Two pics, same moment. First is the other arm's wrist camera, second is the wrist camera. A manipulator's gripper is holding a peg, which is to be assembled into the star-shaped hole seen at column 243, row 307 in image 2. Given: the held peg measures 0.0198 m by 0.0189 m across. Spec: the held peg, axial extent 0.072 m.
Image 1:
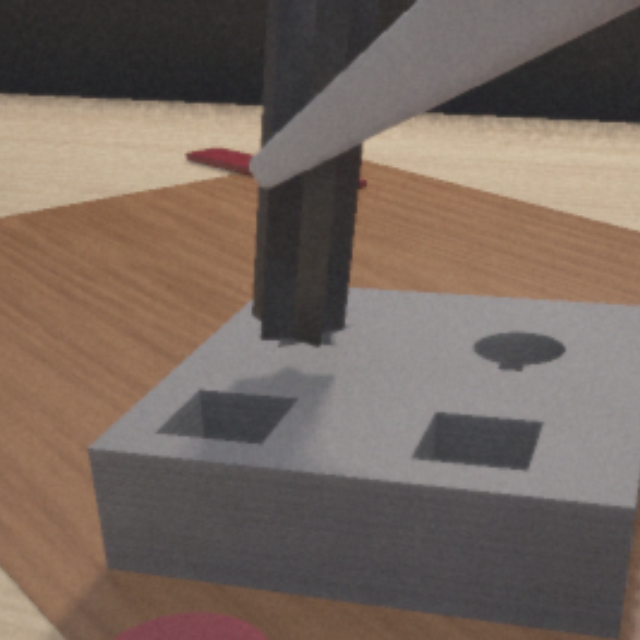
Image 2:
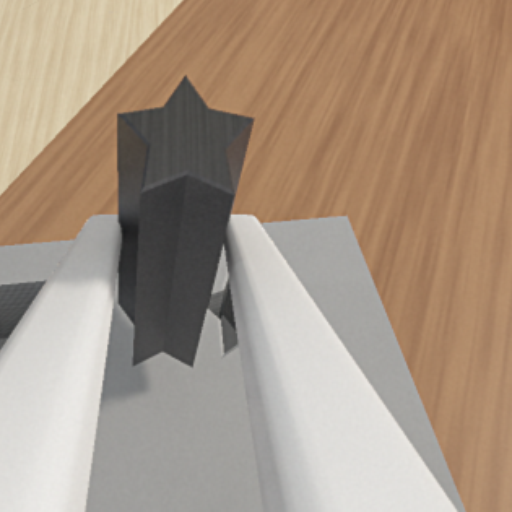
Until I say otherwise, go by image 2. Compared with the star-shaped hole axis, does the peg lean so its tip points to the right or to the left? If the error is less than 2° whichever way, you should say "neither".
neither
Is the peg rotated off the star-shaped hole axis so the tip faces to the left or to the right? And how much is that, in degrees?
left, 1°
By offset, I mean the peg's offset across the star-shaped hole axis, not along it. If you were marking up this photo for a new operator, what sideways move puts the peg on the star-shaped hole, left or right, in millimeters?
Right, 17 mm
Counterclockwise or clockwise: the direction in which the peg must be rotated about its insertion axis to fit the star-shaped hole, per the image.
counterclockwise
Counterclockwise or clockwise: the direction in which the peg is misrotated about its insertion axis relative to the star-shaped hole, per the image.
clockwise
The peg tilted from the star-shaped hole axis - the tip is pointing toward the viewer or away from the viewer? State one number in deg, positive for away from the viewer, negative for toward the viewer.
8
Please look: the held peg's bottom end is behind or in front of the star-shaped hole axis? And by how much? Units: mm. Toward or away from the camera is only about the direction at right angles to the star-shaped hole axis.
in front, 12 mm
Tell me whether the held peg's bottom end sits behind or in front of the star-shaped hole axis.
in front
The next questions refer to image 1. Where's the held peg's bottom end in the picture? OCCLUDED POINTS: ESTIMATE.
[295, 329]
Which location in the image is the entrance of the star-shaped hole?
[305, 332]
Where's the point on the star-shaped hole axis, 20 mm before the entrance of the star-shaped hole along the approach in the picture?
[300, 244]
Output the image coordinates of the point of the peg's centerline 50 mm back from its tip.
[315, 73]
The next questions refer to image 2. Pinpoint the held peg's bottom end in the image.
[163, 321]
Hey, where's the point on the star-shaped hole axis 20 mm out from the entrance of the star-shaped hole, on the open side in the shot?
[254, 258]
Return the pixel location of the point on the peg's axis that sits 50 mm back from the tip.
[177, 210]
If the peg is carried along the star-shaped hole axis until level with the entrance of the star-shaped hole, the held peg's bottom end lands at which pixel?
[160, 340]
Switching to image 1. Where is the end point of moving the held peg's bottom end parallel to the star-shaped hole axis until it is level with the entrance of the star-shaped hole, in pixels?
[298, 365]
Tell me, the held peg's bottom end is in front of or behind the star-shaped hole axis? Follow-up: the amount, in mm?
in front, 20 mm
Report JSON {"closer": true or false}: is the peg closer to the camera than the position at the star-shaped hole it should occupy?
{"closer": true}
